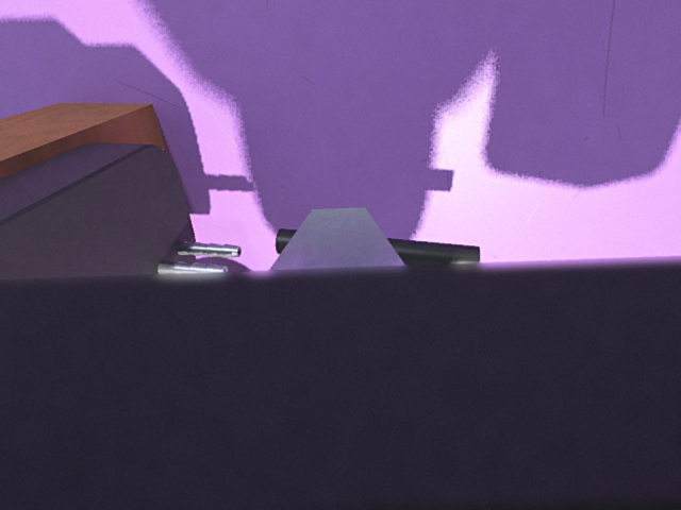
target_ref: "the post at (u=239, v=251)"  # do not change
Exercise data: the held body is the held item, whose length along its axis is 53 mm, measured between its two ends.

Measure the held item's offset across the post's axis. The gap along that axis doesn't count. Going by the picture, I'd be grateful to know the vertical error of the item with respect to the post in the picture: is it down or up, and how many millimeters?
Up, 4 mm
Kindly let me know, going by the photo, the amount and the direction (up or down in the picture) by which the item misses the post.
Up, 4 mm
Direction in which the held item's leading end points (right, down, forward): [-0.99, -0.10, 0.12]
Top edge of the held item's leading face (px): [280, 228]
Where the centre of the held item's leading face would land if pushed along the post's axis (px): [232, 238]
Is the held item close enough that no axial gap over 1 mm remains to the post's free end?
No
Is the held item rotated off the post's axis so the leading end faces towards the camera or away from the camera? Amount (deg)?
1° towards
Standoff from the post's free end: 13 mm
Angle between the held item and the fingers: 81°
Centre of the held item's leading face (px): [278, 241]
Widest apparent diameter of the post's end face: 11 px
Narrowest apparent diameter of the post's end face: 4 px
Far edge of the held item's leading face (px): [282, 241]
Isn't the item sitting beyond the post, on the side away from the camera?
No
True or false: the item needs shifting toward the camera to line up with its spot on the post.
False
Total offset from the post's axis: 6 mm
